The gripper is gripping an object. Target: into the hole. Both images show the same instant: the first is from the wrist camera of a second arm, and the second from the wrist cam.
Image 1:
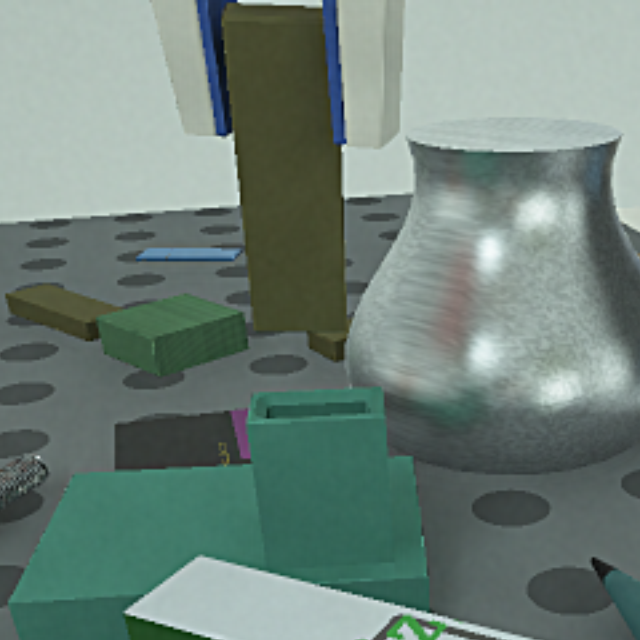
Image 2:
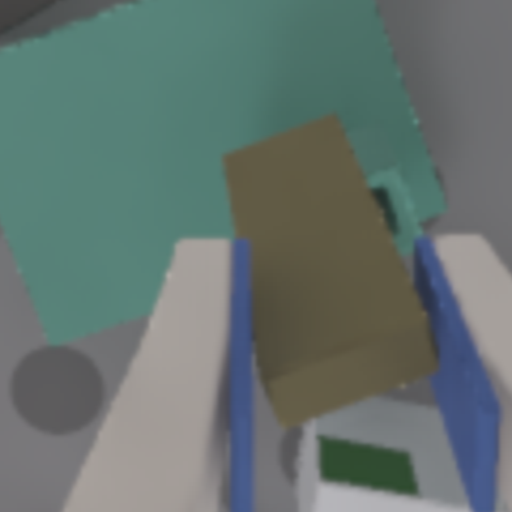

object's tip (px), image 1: (301, 324)
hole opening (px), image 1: (316, 403)
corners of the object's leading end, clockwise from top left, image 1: (258, 315), (343, 316), (344, 332), (257, 331)
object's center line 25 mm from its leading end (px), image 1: (292, 195)
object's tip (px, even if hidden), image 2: (286, 153)
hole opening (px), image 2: (337, 232)
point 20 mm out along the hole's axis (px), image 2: (345, 278)
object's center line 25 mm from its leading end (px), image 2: (311, 236)
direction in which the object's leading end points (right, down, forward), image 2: [-0.10, -0.32, 0.94]
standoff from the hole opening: 9.7 mm
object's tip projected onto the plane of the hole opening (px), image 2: (285, 138)
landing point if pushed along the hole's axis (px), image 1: (306, 372)

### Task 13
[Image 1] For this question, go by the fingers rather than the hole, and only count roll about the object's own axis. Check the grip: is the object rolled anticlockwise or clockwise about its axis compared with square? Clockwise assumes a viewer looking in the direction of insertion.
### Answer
anticlockwise

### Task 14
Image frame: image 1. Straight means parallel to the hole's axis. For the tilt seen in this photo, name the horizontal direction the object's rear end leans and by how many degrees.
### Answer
Right, 2.1°

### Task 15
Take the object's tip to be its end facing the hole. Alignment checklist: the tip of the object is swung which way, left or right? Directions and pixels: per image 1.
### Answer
left

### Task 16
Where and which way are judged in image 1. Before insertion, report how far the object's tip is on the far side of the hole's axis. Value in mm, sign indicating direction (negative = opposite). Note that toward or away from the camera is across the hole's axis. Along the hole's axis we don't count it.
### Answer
+17.1

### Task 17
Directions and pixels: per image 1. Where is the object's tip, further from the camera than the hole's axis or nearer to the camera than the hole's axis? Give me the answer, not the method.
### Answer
further

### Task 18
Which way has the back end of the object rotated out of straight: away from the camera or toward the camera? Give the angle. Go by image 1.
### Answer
Toward the camera, 12.2°

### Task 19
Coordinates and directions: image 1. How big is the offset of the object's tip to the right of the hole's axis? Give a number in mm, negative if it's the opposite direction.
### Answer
-1.4

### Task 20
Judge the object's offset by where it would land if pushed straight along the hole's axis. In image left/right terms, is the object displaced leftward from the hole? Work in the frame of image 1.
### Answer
Yes

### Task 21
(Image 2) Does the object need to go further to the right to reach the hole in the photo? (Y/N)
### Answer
Y
